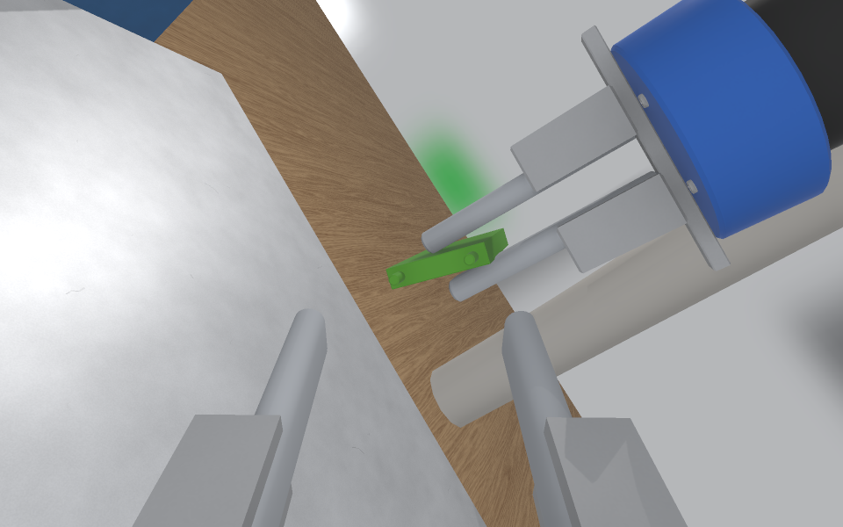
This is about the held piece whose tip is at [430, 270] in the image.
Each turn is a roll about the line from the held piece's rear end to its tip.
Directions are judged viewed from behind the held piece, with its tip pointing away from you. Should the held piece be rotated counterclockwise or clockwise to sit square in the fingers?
clockwise
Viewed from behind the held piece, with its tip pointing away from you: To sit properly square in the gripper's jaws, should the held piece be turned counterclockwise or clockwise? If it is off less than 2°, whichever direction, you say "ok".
clockwise
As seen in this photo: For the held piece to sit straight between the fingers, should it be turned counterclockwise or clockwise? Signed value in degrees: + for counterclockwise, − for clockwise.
13
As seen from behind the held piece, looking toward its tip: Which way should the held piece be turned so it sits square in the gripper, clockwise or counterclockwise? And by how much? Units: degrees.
13° clockwise
